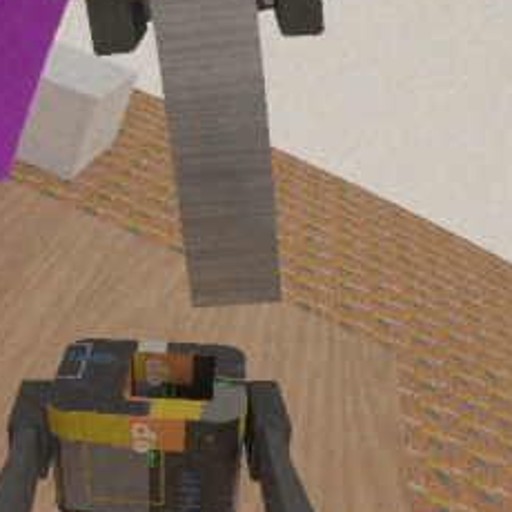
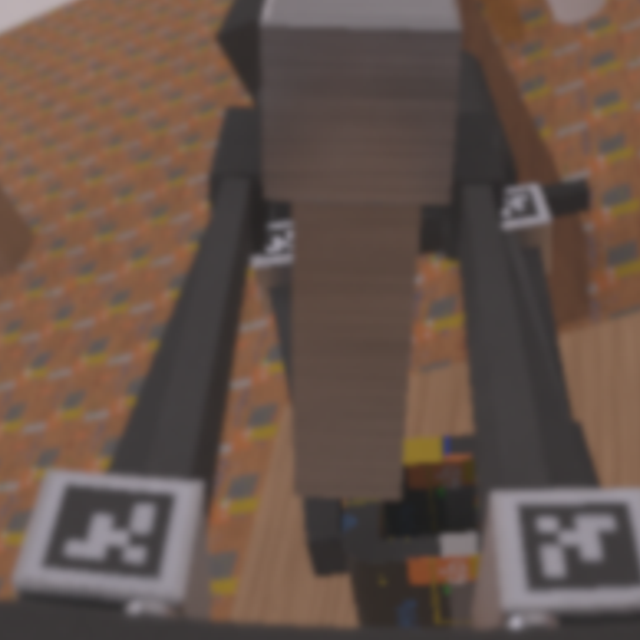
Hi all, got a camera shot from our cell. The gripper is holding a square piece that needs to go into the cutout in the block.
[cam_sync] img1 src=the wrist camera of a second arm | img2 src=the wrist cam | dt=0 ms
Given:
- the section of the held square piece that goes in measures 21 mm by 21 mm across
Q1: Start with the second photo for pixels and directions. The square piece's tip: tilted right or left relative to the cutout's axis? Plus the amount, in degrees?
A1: Left, 7.5°
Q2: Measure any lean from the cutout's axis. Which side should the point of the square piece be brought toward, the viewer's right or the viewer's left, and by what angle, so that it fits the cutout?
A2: The viewer's right, 7.5°
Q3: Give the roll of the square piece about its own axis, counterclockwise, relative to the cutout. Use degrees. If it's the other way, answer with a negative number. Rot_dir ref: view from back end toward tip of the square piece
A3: 0.0
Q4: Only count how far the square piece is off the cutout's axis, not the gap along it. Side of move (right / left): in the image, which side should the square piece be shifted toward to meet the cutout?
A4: Right
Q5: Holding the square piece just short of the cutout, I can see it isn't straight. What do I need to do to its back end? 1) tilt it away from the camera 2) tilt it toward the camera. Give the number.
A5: 2
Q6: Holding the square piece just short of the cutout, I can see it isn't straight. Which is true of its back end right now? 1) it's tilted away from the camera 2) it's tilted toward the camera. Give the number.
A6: 1
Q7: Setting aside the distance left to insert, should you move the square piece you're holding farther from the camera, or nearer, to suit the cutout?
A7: Farther
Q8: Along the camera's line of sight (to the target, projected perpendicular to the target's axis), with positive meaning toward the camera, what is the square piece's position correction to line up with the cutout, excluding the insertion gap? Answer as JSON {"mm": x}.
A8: {"mm": -5.8}
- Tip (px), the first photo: [236, 283]
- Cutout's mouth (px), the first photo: [171, 375]
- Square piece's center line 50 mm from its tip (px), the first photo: [215, 83]
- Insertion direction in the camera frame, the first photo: [0.02, 0.89, 0.46]
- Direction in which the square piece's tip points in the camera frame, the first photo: [0.15, 0.86, 0.50]
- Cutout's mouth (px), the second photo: [428, 498]
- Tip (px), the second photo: [347, 461]
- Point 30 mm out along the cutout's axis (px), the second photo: [419, 407]
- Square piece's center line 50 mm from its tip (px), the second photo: [354, 266]
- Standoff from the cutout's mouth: 22.8 mm
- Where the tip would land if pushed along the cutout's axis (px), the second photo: [358, 527]
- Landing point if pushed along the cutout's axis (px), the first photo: [232, 363]
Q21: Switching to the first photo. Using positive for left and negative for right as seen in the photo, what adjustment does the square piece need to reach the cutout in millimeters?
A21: +15.5 mm
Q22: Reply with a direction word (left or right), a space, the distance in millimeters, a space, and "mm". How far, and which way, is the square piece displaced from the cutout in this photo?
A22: right 15.5 mm
